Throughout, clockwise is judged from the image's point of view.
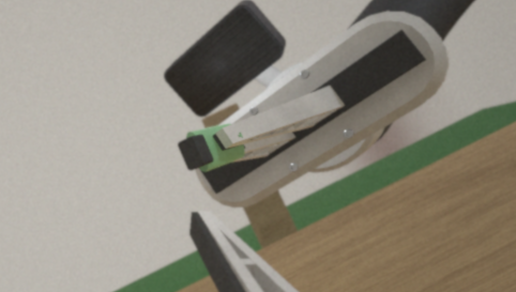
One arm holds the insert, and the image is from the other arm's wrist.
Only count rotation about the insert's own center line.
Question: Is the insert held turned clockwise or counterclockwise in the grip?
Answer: clockwise
